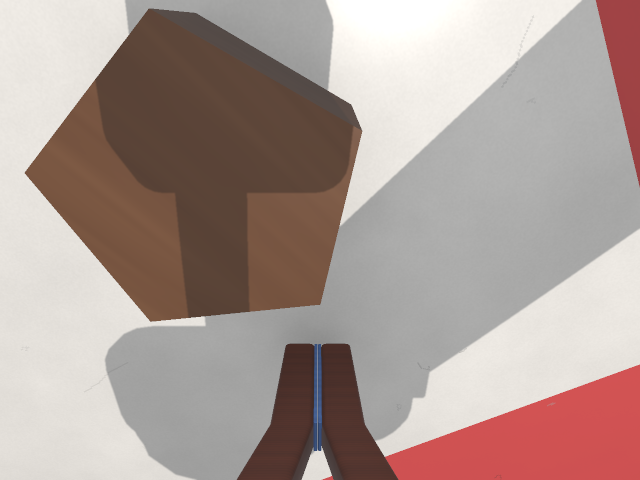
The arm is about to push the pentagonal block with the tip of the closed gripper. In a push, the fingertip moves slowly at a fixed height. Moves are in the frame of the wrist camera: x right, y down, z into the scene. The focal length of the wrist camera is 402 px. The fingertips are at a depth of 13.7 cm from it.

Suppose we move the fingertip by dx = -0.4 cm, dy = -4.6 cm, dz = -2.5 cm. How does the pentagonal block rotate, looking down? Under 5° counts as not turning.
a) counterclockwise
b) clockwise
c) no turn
a

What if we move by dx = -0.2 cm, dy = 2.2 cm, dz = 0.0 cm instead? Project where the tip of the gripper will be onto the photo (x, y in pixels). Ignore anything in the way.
(312, 422)
